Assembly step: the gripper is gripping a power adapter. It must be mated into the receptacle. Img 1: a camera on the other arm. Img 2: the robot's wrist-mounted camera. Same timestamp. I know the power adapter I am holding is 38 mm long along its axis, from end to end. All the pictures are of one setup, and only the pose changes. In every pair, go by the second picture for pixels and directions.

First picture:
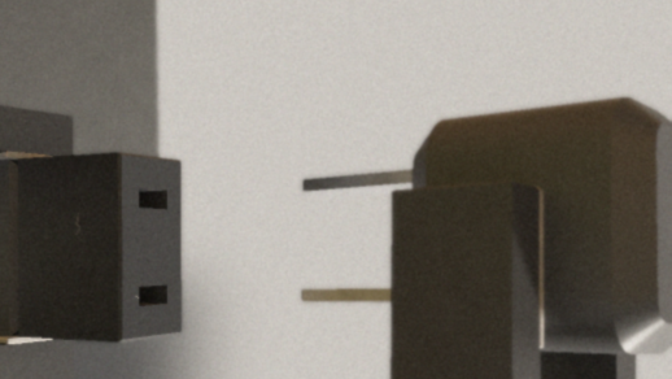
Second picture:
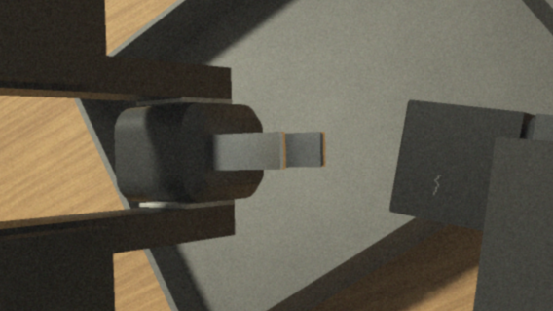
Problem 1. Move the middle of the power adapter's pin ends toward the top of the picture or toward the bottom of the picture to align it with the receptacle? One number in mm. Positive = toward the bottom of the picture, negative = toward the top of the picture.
-2
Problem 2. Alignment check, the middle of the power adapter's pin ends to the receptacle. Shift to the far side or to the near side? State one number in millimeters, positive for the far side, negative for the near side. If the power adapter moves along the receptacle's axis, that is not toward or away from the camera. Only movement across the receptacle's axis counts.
-1
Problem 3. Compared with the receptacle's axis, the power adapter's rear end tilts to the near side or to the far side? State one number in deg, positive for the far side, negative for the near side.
2
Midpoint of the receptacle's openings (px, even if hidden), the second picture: (430, 159)
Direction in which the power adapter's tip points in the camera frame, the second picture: [0.75, 0.01, -0.67]
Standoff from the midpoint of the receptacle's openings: 23 mm

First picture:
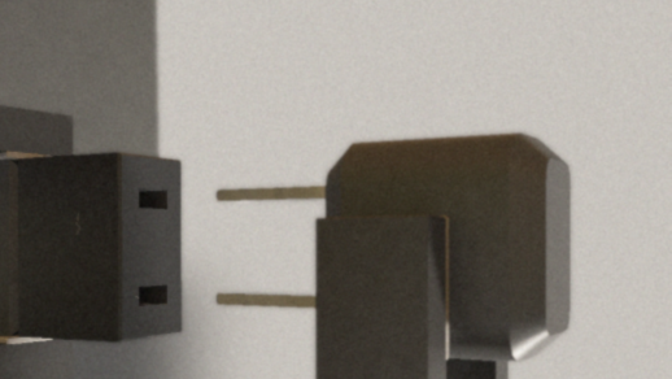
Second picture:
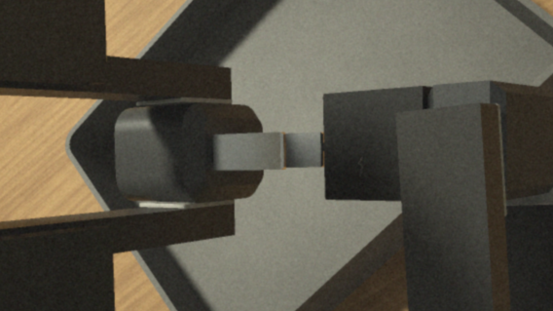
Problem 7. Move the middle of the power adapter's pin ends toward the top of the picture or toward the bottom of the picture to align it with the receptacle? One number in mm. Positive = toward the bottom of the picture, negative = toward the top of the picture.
0
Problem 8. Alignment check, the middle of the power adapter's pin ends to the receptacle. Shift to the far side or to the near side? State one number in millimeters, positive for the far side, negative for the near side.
0
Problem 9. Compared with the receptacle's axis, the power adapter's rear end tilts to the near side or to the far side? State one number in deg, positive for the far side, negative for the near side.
0
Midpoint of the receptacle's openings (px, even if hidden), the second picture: (361, 146)
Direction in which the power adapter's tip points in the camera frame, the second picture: [0.75, 0.02, -0.66]
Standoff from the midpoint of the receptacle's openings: 11 mm

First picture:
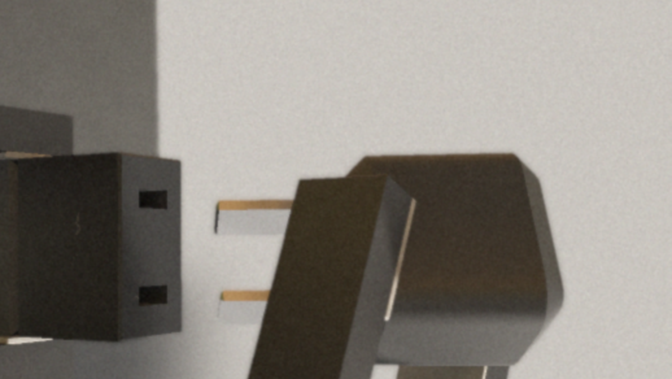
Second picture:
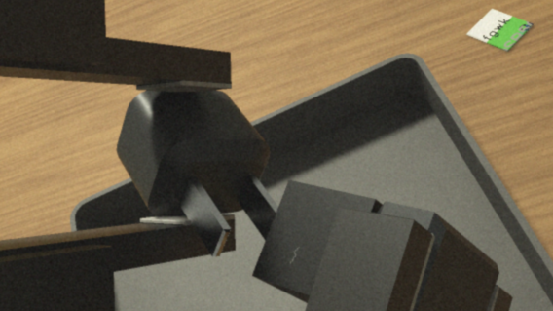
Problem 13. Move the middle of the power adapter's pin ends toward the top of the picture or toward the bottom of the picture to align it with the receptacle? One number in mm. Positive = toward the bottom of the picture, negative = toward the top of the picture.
-1
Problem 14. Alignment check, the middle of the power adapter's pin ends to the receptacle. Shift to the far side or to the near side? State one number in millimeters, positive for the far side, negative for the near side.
2
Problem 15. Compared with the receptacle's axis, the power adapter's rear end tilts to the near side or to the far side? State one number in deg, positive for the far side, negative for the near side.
5
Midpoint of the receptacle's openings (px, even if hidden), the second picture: (308, 250)
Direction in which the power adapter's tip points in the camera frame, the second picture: [0.39, 0.62, -0.67]
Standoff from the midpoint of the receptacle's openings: 10 mm

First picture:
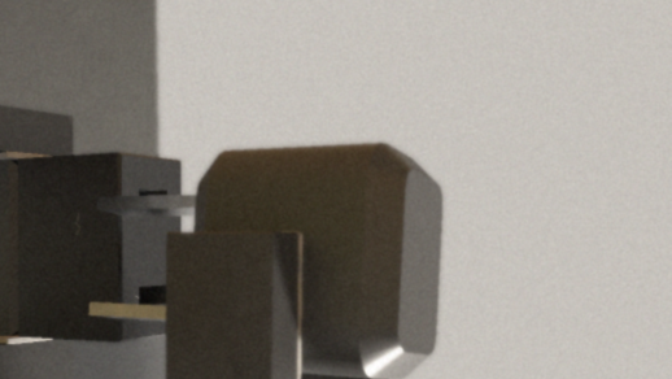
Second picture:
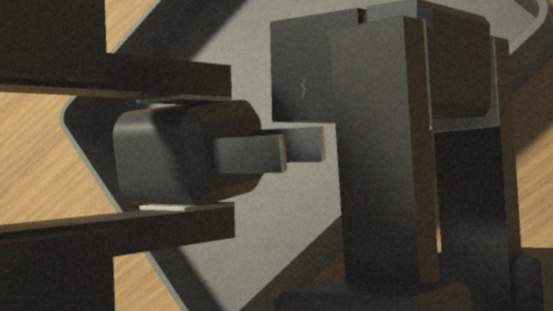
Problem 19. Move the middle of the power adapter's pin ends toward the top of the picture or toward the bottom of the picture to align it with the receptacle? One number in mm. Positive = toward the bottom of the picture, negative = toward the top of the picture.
-12
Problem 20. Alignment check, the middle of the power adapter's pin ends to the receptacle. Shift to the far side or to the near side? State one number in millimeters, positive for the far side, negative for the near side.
2
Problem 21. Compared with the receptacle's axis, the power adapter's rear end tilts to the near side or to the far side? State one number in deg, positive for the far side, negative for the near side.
-1
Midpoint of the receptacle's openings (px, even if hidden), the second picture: (310, 76)
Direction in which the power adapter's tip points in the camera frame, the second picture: [0.75, 0.01, -0.67]
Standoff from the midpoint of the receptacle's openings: 1 mm

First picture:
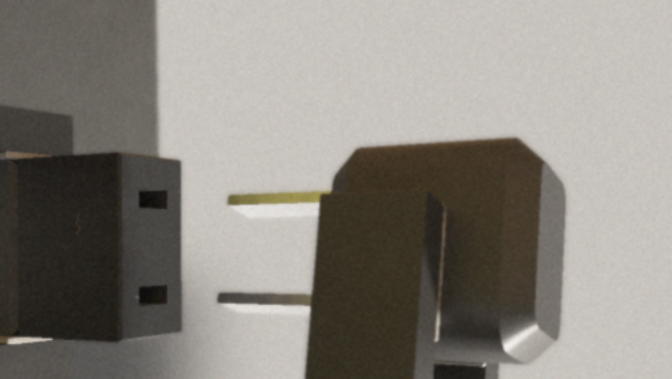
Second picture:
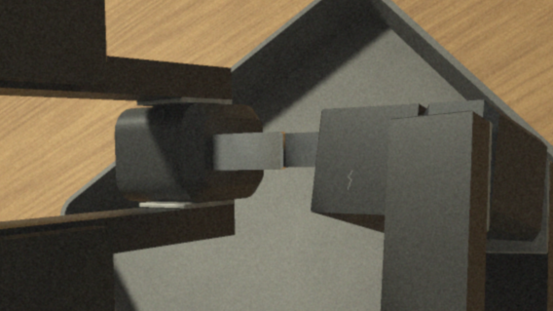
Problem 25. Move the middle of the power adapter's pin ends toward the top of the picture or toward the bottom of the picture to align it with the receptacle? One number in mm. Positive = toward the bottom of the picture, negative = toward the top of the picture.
4
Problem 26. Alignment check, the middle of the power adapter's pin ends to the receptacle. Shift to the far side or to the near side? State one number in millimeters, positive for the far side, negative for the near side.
0
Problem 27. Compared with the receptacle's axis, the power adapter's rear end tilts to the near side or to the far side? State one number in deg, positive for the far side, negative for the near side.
0
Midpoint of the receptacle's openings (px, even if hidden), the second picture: (352, 174)
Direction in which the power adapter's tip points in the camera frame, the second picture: [0.75, 0.01, -0.67]
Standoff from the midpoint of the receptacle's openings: 9 mm

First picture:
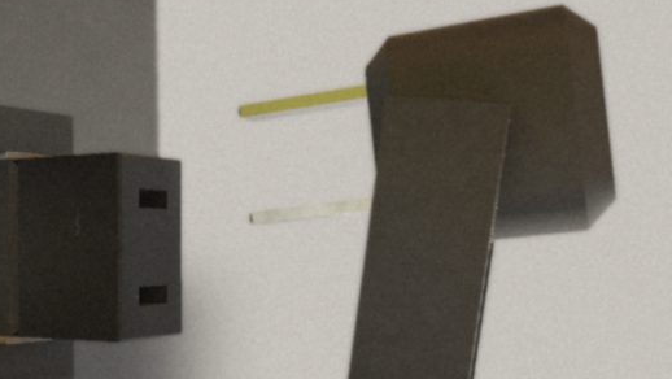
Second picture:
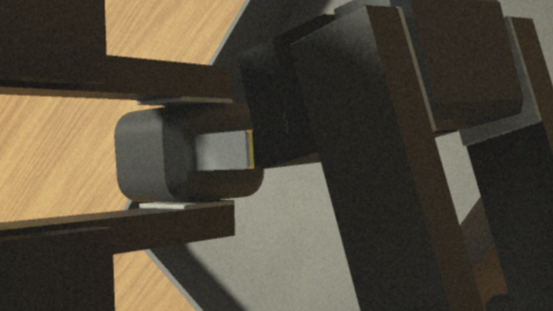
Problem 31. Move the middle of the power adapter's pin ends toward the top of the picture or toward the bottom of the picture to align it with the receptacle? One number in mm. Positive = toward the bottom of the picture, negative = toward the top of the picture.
-4
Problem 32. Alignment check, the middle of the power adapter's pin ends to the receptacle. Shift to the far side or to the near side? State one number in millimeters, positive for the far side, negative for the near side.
-9
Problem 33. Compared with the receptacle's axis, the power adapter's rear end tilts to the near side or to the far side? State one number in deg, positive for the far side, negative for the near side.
8
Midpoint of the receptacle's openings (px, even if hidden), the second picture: (304, 109)
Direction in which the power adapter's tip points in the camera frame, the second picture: [0.57, 0.01, -0.82]
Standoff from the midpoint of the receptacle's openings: 15 mm
